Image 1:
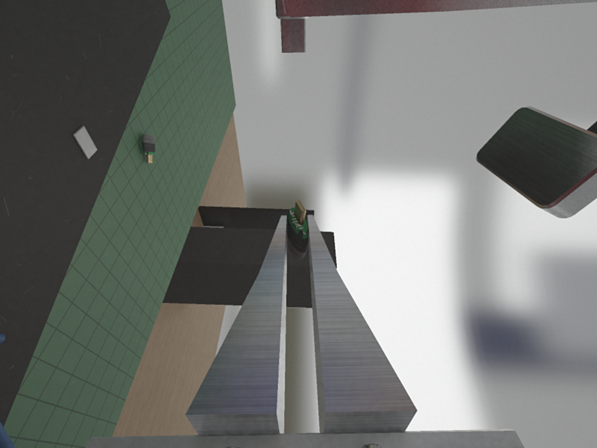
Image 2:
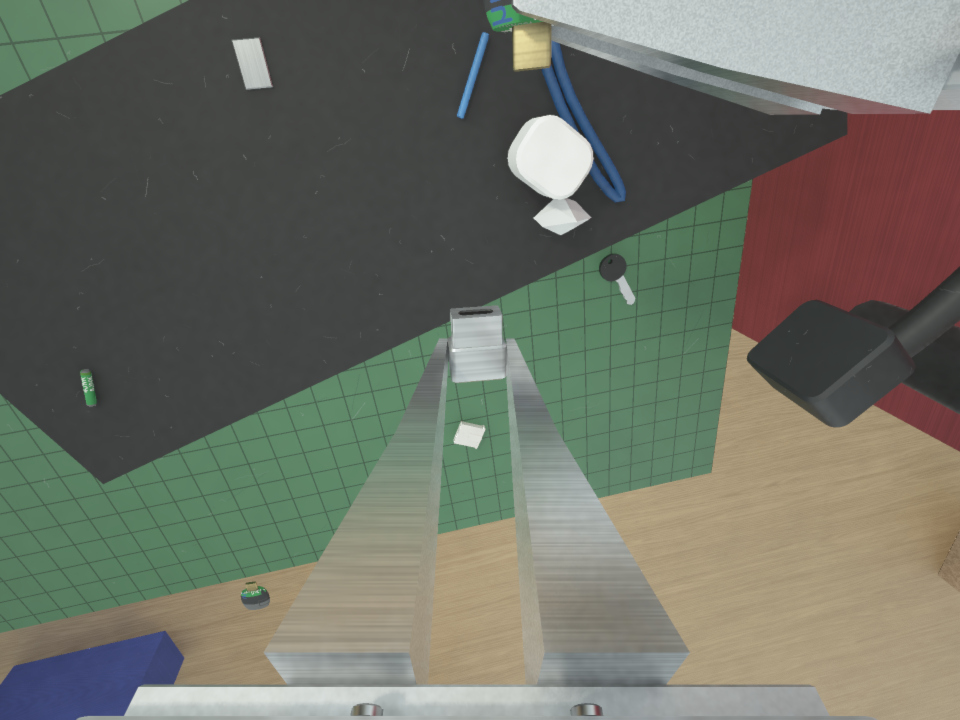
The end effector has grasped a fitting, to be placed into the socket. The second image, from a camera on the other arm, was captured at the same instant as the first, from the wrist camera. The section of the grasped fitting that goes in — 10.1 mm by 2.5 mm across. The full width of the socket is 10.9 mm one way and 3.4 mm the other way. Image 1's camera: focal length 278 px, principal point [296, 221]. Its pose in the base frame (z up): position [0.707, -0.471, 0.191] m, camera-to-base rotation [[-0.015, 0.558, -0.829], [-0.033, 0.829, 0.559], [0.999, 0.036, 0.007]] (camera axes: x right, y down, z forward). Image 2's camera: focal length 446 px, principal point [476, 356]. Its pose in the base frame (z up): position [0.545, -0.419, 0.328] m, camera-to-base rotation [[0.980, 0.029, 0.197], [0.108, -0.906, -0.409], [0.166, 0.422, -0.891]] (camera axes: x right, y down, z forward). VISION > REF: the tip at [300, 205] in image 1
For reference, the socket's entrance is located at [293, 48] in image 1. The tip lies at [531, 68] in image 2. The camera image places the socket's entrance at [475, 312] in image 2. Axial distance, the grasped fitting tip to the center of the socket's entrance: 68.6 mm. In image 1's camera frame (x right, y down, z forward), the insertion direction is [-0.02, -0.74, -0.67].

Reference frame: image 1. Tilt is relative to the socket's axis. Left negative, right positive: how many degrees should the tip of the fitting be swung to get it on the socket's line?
-7°
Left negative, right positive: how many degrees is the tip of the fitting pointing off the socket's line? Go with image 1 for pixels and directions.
7°
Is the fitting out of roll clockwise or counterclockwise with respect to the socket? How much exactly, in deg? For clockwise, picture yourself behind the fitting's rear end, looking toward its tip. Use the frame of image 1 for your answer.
20° clockwise
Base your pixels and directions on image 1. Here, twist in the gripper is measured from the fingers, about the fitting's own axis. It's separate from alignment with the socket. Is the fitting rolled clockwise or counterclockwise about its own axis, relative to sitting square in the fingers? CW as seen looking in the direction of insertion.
Clockwise
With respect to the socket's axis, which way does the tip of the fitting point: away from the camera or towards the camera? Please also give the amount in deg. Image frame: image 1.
1° towards
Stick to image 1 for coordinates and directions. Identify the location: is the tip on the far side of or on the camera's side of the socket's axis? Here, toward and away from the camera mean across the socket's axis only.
Camera's side
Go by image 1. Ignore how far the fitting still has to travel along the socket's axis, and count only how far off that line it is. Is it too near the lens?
Yes
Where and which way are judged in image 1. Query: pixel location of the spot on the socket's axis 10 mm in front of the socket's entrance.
[294, 75]
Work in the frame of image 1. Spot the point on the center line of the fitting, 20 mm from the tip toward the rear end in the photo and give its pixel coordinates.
[296, 232]
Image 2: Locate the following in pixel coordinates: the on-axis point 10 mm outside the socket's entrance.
[475, 283]
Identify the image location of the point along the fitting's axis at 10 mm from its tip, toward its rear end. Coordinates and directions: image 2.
[531, 23]
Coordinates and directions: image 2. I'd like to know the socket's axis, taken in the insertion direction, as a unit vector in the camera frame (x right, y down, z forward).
[0.02, 0.88, 0.47]
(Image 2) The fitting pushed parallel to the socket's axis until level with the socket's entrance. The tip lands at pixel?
[524, 310]
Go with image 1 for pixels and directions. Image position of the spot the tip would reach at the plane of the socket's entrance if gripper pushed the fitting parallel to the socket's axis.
[299, 57]
